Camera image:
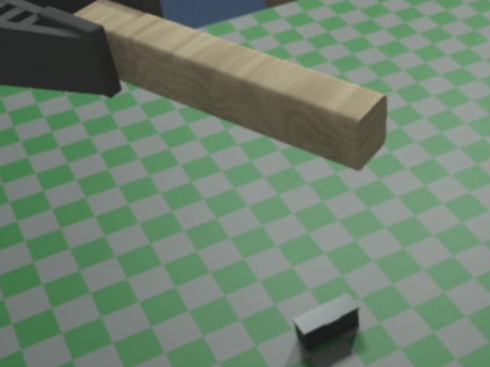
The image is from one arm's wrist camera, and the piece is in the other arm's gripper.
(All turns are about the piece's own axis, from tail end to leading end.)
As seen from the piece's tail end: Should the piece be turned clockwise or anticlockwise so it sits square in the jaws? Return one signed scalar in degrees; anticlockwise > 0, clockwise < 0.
0
